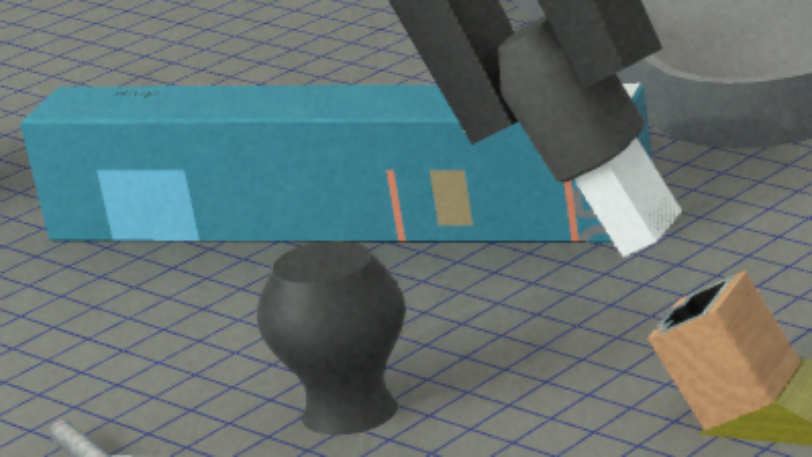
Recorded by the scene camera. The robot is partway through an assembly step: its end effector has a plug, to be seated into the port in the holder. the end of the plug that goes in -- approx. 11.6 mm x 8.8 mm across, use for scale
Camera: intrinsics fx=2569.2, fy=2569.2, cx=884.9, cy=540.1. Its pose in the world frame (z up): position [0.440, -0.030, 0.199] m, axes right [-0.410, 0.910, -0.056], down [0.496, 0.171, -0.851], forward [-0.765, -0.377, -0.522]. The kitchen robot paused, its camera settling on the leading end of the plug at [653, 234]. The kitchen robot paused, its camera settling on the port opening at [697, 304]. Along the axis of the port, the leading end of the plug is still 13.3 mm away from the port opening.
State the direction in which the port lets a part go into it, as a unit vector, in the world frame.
[-0.06, 0.45, -0.89]

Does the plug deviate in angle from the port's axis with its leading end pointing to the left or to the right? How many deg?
0 degrees

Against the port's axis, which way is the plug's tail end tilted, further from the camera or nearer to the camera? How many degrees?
1 degree nearer

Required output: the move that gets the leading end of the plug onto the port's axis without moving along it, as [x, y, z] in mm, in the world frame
[-0.1, 0.0, 0.0]

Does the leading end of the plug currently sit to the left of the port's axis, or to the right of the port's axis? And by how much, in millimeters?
0.0 mm

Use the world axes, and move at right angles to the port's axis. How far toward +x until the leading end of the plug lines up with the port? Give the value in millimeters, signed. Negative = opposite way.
-0.1
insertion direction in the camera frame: [0.49, 0.80, 0.34]
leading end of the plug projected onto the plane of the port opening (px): [696, 304]
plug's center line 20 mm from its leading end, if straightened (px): [586, 126]
